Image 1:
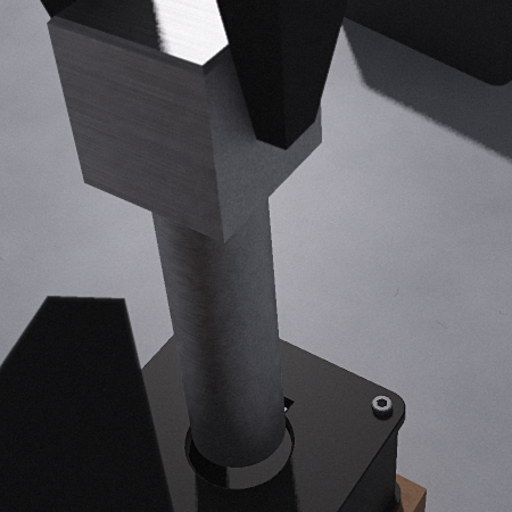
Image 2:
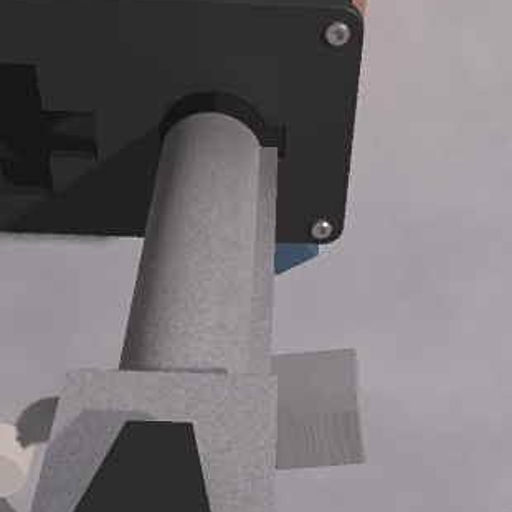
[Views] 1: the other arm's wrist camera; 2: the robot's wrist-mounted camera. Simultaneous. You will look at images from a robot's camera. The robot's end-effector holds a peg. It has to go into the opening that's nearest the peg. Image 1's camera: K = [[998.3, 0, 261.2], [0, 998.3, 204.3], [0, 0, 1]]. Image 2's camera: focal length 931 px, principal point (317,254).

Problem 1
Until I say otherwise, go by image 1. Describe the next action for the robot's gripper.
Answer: It's lined up and straight, so push it straight in.
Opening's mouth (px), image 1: (239,441)
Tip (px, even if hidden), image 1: (238,428)
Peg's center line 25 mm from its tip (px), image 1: (229,356)
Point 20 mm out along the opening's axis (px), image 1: (232,386)
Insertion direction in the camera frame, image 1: [0.06, 0.75, 0.66]
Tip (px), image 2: (212,153)
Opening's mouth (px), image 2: (212,141)
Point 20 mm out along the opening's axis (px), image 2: (205,196)
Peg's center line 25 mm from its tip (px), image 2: (203,225)
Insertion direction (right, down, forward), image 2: [-0.02, -0.65, 0.76]
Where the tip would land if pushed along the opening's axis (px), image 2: (213,141)
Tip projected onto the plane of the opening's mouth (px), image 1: (240,440)

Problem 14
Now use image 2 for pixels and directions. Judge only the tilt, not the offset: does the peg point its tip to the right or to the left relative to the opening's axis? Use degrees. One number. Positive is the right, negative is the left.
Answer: 0
